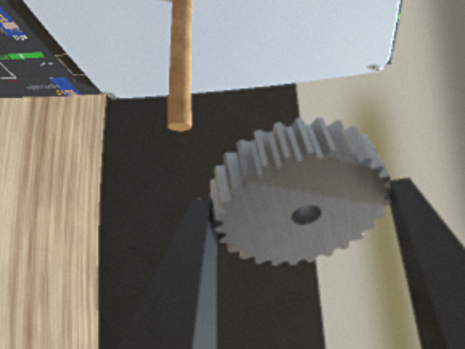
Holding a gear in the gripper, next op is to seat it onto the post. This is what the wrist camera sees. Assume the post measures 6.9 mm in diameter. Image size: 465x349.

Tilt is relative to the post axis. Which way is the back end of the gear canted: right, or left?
It's canted right.

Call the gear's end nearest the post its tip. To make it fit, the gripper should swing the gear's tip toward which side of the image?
Right

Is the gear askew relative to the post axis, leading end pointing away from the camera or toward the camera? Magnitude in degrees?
away, 28.0°

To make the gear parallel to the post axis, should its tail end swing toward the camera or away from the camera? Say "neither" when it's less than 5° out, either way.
away

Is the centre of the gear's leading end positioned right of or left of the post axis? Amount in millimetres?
right, 30 mm

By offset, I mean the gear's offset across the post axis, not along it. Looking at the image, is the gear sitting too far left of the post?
No

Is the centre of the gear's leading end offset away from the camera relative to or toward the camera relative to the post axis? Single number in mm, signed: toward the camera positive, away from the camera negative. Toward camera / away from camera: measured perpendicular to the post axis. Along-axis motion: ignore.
20
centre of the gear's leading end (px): [295, 181]
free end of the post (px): [179, 126]
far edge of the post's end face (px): [180, 130]
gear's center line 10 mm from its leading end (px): [305, 212]
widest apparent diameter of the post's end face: 23 px
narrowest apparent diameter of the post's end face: 8 px
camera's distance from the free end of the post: 15.5 cm
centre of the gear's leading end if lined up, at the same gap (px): [179, 203]
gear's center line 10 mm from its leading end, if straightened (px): [299, 220]
